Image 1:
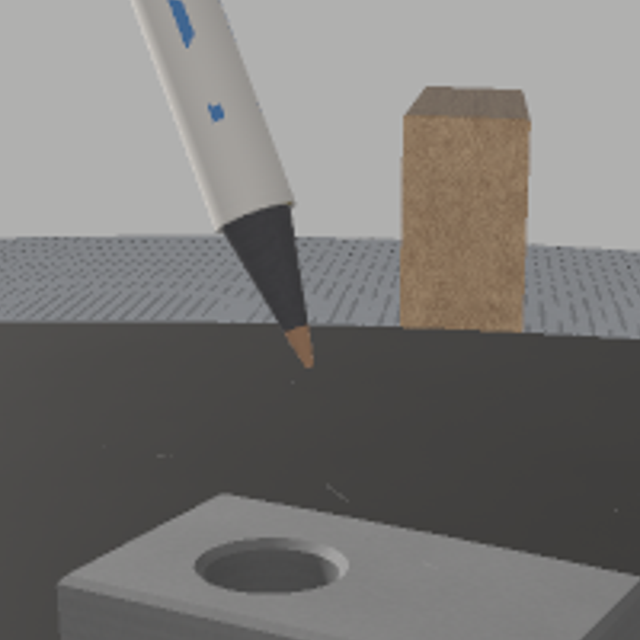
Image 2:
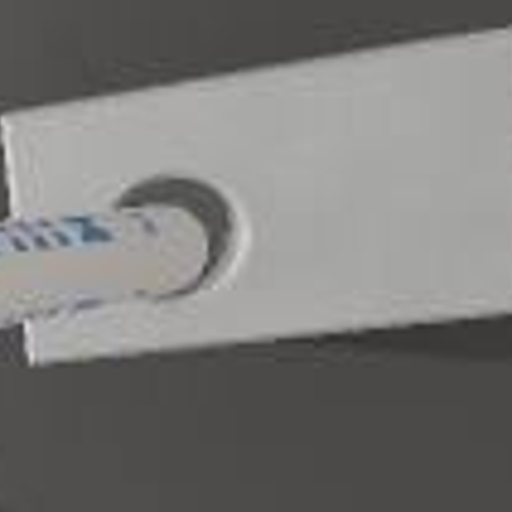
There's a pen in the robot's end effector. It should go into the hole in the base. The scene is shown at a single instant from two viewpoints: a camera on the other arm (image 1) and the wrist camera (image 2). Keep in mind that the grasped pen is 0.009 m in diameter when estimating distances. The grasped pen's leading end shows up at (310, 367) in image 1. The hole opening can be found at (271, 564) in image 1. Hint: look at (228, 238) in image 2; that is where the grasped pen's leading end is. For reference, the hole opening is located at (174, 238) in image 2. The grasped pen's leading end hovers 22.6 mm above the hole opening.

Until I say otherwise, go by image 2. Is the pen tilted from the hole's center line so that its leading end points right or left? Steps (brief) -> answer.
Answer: Leading end at (228, 238)
30 mm back along its center line: (104, 258)
If it were straight, that would be at (267, 272)
The difference has a component of 160.7 px left
At about 11.85 px/mm, that's 160.7 / 11.85 = 13.6 mm
Its back end leans asin(13.6 / 30) = 27° that way, so its leading end points right
Answer: Right

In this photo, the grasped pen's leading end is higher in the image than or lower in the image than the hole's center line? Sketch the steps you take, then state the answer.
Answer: Leading end at (228, 238), hole at (174, 238)
Gap along the axis ≈ 22.6 mm
Pushed straight in, it lands at (207, 220)
Its miss has a component of 19.5 px toward the top of the picture
Scale that way ≈ 8.03 px/mm
Offset = 19.5 / 8.03 = 2.4 mm
Answer: Higher

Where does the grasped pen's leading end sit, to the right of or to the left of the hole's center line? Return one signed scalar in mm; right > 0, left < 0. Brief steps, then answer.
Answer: Leading end at (228, 238), hole at (174, 238)
Gap along the axis ≈ 22.6 mm
Pushed straight in, it lands at (207, 220)
Its miss has a component of 30.7 px right
Scale that way ≈ 8.75 px/mm
Offset = 30.7 / 8.75 = 3.5 mm
Answer: 3.5
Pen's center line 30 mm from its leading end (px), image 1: (215, 108)
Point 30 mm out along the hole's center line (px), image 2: (197, 267)
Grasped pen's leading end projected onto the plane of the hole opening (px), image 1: (309, 566)
